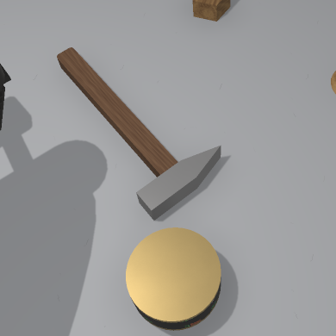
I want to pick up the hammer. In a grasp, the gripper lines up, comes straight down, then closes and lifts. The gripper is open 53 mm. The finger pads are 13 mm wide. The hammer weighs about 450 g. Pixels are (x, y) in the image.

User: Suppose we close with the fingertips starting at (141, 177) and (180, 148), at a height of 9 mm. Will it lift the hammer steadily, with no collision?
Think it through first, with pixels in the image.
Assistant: Way in: clear.
The fingers overlap it by 11 mm from their tips.
Width at the pads: 22 mm
Once gripped, the pads press on it head-on.
Weight: about 450 g
Center of mass: (168, 174), 18 mm horizontally from the middle of where it's gripped
The pads can hold that.
Answer: Yes
